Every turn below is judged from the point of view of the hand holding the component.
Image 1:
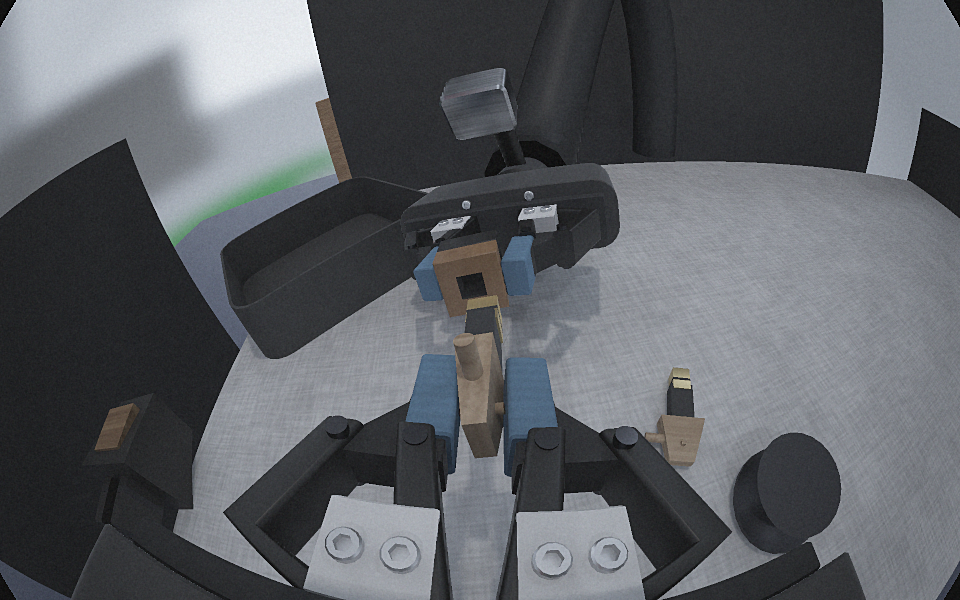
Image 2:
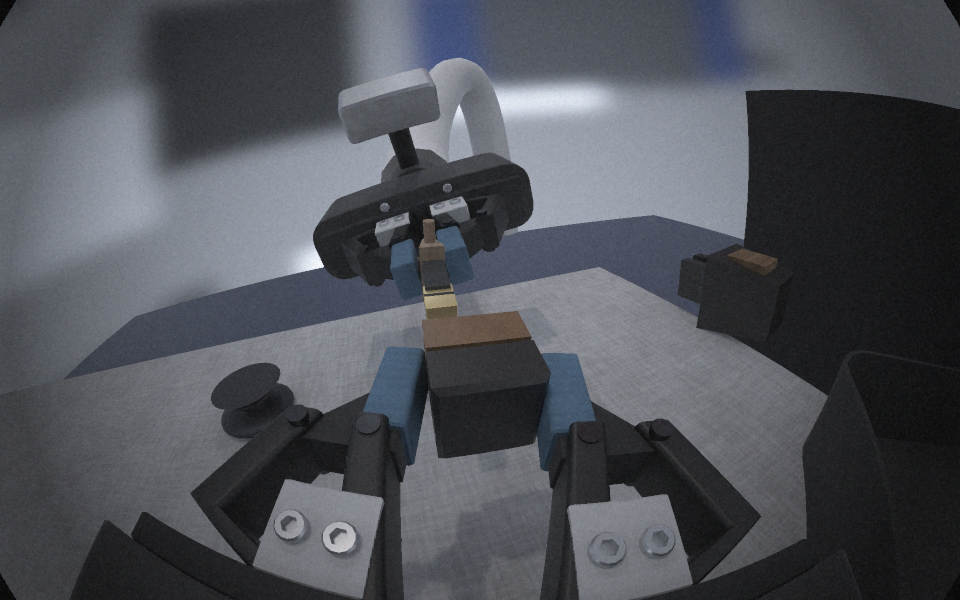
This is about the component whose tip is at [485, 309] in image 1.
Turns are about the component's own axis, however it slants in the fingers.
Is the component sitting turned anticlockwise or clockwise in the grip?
Anticlockwise
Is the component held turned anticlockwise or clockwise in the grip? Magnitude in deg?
13° anticlockwise
